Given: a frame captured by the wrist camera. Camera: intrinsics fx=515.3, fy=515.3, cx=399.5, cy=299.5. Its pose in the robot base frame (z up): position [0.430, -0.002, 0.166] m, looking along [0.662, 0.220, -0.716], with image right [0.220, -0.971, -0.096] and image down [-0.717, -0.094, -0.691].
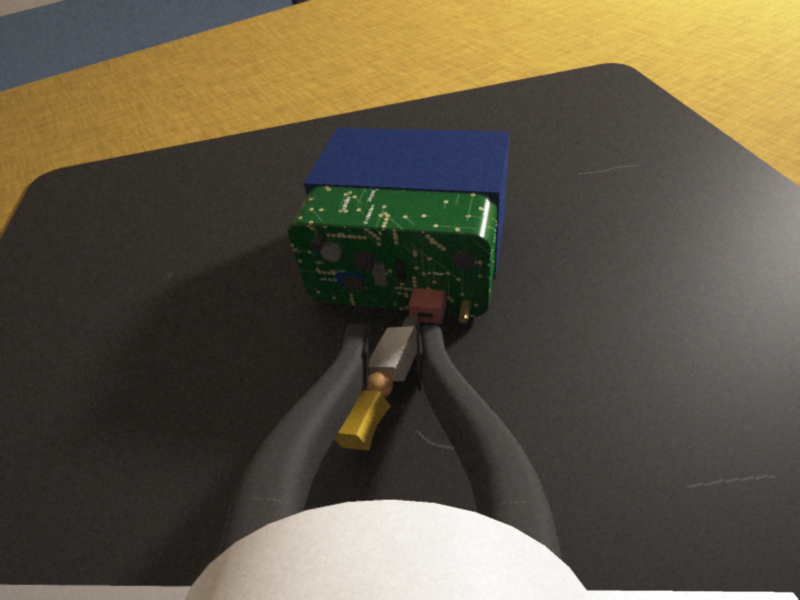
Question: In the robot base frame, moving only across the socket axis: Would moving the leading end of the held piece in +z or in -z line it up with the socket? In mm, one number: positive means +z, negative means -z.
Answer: 0
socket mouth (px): (425, 314)
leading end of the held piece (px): (413, 317)
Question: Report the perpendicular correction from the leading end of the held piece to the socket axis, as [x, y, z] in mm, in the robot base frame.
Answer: [0.0, -4.3, -0.2]
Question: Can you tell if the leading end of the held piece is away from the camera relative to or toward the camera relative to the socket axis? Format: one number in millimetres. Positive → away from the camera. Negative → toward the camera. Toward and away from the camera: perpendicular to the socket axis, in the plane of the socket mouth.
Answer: 1
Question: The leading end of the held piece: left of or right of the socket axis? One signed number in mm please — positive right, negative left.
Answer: -4
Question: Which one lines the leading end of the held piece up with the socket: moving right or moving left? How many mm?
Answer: right, 4 mm
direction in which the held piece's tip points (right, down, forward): [0.38, -0.69, 0.62]
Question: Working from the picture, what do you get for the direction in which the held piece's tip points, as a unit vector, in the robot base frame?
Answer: [0.99, -0.17, -0.01]
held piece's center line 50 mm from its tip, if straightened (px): (381, 433)
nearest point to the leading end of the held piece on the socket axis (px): (424, 319)
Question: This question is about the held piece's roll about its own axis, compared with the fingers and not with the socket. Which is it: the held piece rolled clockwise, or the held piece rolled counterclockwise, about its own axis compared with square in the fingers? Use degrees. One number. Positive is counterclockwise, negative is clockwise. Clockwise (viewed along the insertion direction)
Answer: 30
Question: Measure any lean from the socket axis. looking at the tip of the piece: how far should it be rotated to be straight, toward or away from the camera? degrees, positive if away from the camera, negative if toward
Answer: +2°
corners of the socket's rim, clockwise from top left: (417, 312), (432, 313), (433, 317), (417, 316)
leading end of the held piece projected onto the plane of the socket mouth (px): (414, 313)
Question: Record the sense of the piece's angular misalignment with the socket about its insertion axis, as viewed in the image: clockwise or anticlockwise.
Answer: anticlockwise
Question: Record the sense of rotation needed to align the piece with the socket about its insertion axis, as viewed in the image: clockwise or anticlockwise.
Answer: clockwise
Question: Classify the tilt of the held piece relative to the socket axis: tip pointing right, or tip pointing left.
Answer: right
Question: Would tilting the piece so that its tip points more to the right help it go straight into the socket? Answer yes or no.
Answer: no
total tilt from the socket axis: 10°
